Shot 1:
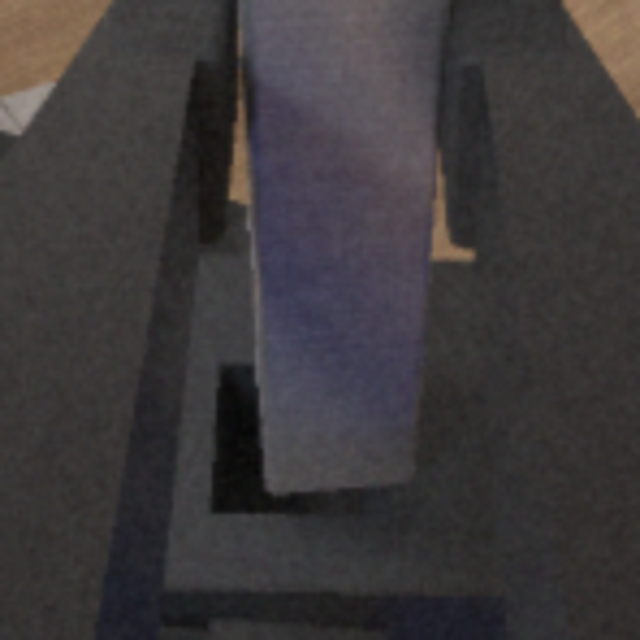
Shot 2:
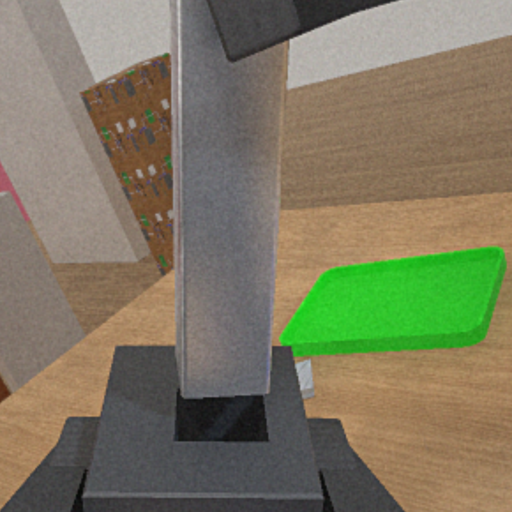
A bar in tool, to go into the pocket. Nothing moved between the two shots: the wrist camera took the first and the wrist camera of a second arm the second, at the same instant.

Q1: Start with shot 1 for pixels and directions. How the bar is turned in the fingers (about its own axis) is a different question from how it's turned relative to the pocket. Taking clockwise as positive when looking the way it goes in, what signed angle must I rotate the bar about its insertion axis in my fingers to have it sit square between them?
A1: 6.2°

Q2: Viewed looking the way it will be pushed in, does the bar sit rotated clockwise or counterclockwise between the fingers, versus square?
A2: counterclockwise

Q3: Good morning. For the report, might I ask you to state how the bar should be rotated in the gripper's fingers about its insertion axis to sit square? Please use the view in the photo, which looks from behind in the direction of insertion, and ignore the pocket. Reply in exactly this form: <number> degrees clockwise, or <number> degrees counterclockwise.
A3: 6.2 degrees clockwise

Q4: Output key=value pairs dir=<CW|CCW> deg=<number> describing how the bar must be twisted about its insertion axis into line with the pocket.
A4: dir=CW deg=6.2

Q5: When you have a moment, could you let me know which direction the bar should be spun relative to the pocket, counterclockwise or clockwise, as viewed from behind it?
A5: Clockwise

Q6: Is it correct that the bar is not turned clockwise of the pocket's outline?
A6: Yes

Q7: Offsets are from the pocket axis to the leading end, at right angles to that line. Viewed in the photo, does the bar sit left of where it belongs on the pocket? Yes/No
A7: No

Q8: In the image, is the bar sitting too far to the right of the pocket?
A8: Yes

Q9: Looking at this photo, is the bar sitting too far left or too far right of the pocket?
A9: It's sitting too far right.
